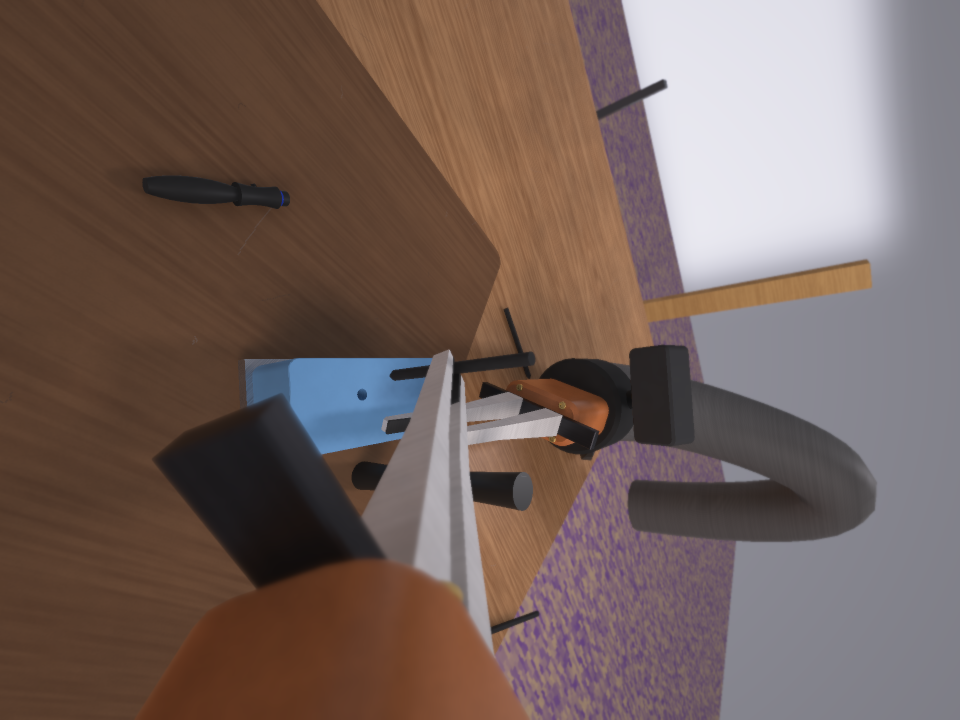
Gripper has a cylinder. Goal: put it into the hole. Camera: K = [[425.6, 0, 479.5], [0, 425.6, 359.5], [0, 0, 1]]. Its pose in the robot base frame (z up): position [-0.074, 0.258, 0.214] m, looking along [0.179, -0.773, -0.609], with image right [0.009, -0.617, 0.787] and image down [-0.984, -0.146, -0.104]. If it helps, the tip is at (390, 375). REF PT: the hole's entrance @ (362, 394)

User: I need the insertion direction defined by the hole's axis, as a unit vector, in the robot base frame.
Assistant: [0.00, 0.00, -1.00]
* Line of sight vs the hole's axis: 37 degrees
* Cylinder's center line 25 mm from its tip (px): (431, 370)
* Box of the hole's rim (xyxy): [357, 388, 367, 400]
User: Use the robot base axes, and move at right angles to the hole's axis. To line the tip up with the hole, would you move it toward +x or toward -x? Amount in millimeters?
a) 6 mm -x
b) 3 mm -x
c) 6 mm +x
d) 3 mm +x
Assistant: a
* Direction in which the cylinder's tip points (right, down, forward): [-0.79, 0.10, 0.60]
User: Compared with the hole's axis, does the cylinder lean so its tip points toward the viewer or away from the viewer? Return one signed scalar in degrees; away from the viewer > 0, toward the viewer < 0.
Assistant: 0
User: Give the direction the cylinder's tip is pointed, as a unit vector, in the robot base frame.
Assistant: [0.00, 0.01, -1.00]
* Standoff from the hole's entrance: 29 mm
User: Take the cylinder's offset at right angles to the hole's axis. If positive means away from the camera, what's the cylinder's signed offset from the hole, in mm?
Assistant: -6 mm
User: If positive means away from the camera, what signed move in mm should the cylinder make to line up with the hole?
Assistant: +6 mm
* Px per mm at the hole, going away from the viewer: 1.7
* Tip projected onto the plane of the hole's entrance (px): (351, 380)
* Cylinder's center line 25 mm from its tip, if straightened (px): (431, 370)
